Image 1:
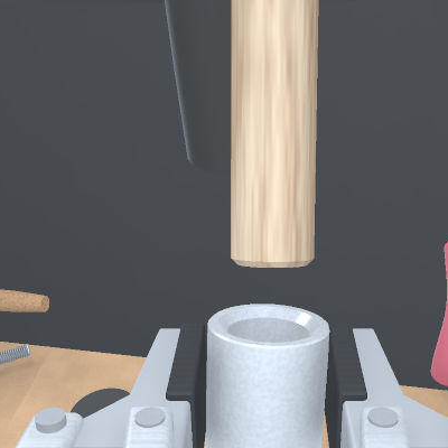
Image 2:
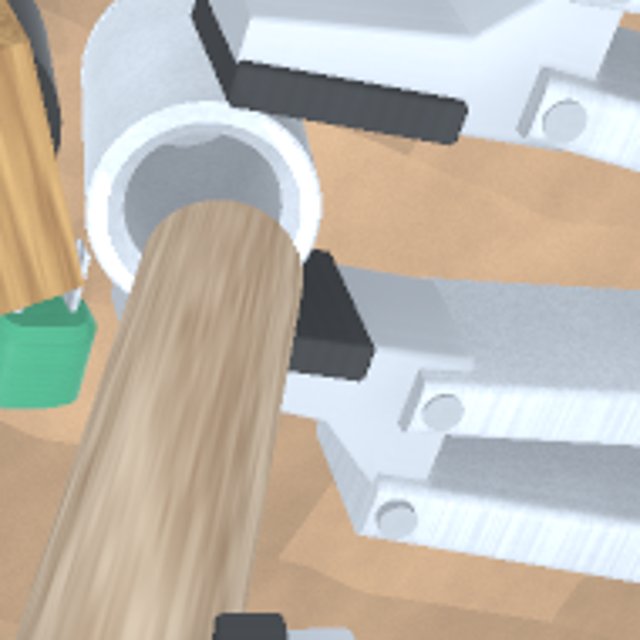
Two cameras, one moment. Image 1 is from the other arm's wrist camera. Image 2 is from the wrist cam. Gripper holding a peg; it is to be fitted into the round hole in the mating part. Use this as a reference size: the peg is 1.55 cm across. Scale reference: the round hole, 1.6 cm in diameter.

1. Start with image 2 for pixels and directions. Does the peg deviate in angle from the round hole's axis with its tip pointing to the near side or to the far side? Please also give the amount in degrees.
Far side, 2°
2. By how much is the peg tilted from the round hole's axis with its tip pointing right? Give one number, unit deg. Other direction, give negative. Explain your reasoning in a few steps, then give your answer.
Tip at (222, 270)
50 mm back along its center line: (150, 555)
If it were straight, that would be at (268, 566)
The difference has a component of 114.5 px left
At about 13.33 px/mm, that's 114.5 / 13.33 = 8.6 mm
Its back end leans asin(8.6 / 50) = 10° that way, so its tip points right
Answer: 10
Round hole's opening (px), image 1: (269, 323)
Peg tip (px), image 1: (272, 264)
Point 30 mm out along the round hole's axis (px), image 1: (276, 167)
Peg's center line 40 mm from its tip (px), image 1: (274, 42)
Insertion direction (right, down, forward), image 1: [-0.04, 0.95, 0.30]
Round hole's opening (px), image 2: (203, 214)
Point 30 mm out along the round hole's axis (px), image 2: (224, 358)
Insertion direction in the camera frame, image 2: [0.00, -0.53, 0.85]
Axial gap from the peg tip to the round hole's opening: 12.2 mm
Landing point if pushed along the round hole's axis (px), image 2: (214, 216)
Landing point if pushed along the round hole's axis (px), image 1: (269, 325)
